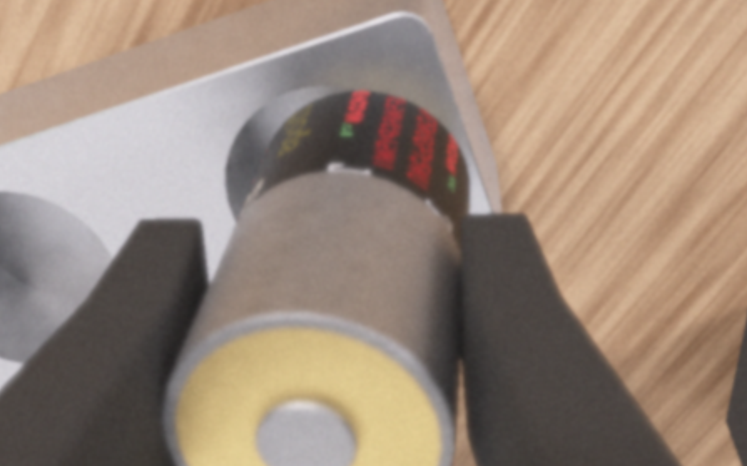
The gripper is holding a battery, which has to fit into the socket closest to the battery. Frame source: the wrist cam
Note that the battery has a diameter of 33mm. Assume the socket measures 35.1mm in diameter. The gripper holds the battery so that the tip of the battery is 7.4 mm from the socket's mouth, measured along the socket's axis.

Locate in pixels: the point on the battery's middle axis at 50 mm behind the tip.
(321, 379)
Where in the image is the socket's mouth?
(330, 187)
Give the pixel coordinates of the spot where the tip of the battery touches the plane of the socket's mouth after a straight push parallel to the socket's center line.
(368, 168)
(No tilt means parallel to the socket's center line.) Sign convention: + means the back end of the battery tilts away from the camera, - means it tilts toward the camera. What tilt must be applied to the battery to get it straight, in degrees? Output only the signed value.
-2
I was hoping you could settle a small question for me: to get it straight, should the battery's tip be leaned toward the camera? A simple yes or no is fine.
No
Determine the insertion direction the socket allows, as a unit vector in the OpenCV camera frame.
[0.04, -0.50, 0.86]
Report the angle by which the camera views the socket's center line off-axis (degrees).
26°
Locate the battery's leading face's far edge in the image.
(351, 275)
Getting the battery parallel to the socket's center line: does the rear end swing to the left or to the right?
Right
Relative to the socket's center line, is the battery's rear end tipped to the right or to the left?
Left
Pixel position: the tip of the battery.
(365, 188)
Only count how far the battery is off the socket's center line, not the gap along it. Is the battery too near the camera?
Yes
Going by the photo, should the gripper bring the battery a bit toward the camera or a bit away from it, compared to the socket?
A bit away from the camera, 4 mm.
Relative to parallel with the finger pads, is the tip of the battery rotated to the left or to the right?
Right
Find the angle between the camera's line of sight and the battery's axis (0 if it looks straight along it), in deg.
28°
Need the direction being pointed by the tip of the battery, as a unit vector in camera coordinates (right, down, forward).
[0.10, -0.53, 0.84]
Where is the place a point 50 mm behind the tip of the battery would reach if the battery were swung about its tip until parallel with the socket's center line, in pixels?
(343, 369)
